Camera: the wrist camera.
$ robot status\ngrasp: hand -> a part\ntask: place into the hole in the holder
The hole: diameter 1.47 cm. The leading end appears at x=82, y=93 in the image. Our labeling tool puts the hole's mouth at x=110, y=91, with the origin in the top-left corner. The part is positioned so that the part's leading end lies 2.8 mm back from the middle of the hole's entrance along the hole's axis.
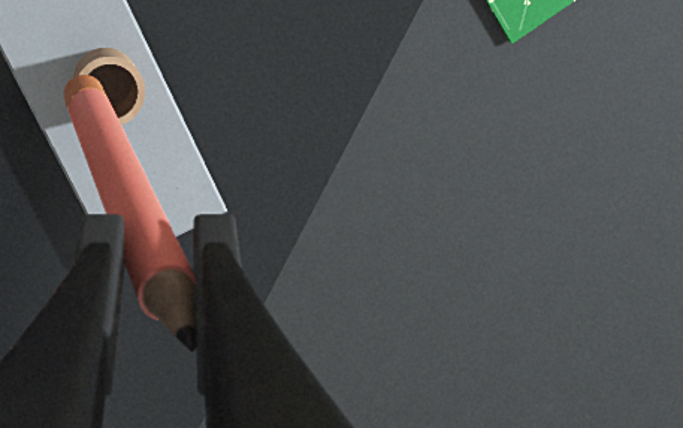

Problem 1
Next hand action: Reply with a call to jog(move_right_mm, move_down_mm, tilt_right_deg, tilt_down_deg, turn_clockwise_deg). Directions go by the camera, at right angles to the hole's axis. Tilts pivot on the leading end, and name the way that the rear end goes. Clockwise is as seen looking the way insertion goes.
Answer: jog(7.2, 0.2, -5, -9, 0)
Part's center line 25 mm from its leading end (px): x=96, y=124
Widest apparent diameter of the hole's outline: 56 px
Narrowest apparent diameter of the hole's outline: 55 px
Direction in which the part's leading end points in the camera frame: [-0.20, -0.38, 0.90]
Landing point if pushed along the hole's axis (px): x=82, y=91
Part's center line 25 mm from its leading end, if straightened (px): x=85, y=107
